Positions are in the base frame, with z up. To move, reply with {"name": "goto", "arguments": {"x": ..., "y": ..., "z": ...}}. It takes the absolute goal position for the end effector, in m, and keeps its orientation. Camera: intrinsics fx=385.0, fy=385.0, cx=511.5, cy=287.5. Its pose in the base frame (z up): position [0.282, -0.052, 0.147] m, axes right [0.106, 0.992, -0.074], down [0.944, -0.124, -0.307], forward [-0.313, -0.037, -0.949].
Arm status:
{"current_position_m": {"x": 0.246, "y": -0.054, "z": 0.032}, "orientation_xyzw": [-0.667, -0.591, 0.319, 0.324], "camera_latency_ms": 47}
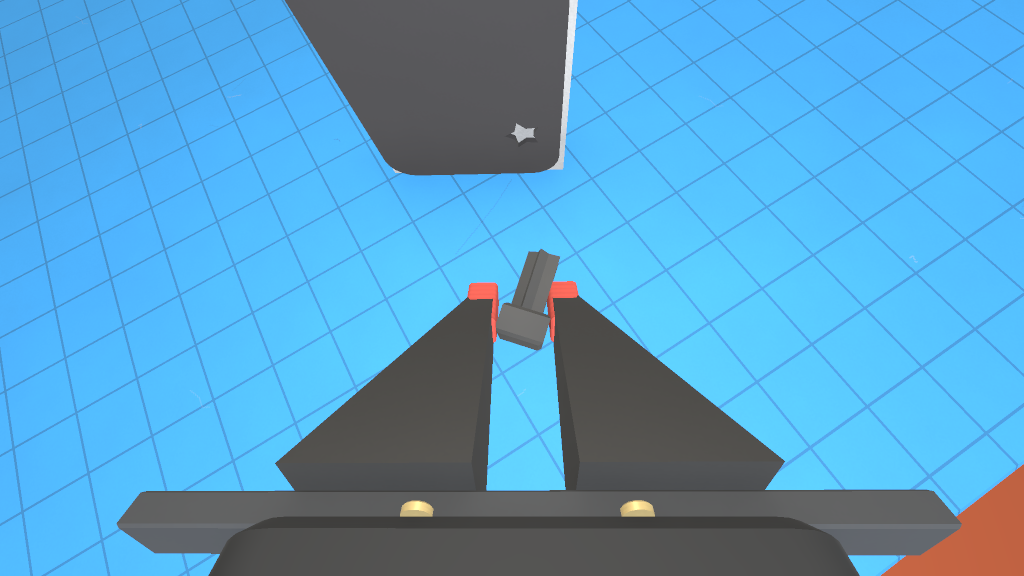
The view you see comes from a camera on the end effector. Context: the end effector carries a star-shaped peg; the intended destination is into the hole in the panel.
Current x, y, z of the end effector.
{"x": 0.246, "y": -0.054, "z": 0.032}
